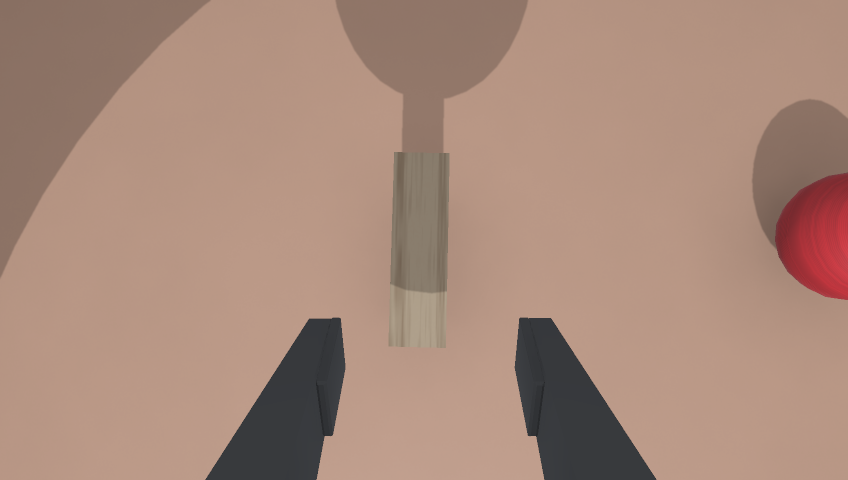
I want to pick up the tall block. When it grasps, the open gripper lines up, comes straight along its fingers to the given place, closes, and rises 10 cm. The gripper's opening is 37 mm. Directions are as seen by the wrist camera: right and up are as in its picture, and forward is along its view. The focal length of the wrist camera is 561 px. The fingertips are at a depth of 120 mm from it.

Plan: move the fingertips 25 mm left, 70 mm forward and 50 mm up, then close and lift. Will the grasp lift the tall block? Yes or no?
No

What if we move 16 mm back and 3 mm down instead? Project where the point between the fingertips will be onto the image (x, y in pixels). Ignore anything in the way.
[430, 372]

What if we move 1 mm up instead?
[429, 339]

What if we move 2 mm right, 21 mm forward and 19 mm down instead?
[437, 402]

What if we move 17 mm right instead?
[510, 342]
